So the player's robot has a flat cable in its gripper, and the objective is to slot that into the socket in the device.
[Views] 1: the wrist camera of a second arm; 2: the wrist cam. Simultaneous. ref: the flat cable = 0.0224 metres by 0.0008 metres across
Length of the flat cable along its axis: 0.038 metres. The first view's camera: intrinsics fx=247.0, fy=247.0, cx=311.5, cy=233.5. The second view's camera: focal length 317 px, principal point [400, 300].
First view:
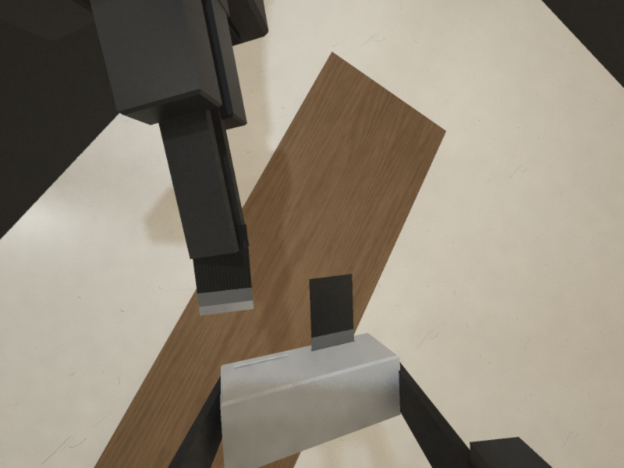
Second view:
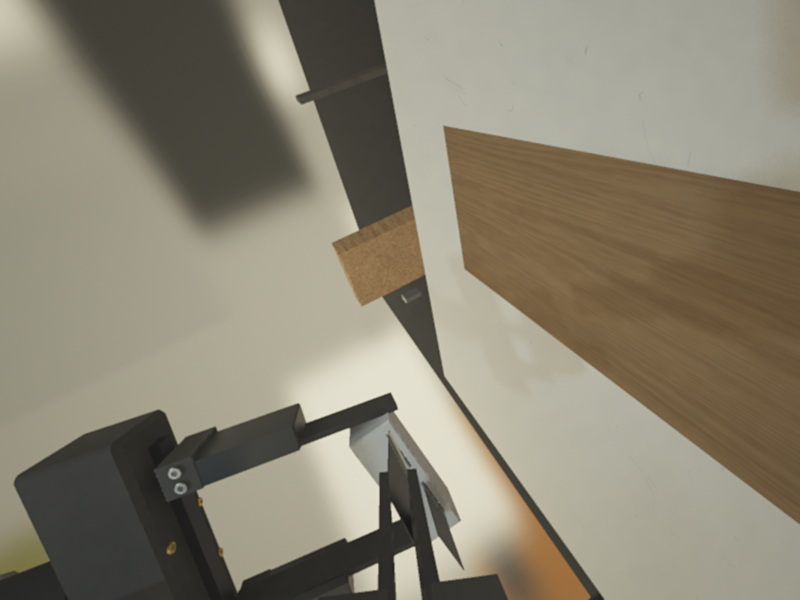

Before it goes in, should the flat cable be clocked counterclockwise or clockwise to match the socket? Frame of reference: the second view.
counterclockwise
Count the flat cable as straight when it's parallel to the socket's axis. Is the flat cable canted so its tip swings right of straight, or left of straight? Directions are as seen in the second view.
Right
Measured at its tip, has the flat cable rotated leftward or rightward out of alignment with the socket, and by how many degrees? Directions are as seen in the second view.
Rightward, 7°
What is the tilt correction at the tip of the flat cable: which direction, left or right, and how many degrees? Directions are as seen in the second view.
Left, 7°
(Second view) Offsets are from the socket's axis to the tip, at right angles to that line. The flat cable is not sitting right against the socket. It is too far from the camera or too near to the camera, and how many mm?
Too near to the camera, by 14.3 mm.
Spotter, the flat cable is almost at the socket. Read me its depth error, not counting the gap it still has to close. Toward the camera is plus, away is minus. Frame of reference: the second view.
+14.3 mm
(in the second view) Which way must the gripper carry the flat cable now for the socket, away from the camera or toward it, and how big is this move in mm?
Away from the camera, 14.3 mm.
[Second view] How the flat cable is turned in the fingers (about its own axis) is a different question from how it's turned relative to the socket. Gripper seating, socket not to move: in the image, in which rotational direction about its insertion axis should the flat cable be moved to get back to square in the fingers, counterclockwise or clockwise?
Clockwise
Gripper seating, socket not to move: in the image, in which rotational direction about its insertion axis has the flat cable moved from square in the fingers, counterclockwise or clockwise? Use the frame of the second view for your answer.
Counterclockwise
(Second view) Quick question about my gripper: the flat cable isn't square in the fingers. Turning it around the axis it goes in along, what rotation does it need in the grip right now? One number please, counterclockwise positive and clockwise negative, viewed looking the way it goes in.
-21°
